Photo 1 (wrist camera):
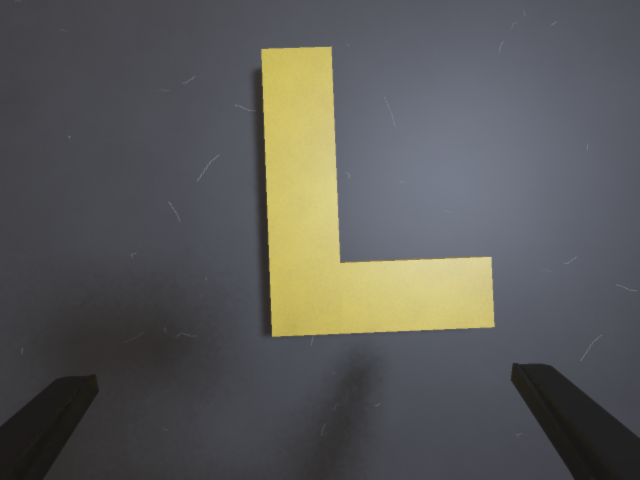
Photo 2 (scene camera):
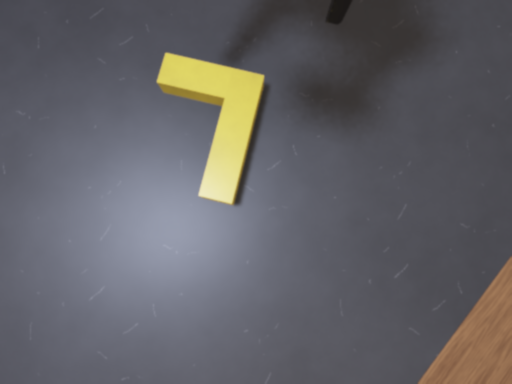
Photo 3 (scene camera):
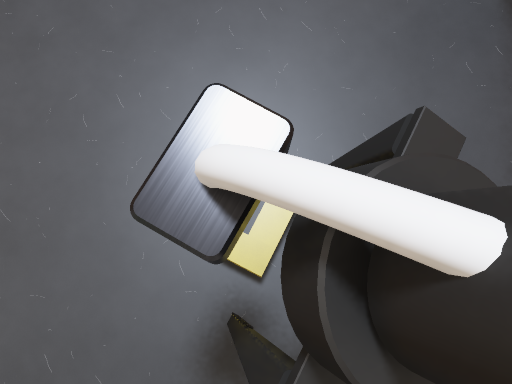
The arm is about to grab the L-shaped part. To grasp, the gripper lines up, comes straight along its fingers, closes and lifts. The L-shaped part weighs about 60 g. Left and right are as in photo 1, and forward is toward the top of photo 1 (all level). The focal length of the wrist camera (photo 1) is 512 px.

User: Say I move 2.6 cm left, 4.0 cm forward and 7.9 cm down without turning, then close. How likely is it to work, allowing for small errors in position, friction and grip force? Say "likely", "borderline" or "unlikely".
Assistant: likely

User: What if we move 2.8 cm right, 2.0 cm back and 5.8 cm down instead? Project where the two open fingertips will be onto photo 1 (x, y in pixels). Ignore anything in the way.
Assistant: [259, 396] and [527, 388]
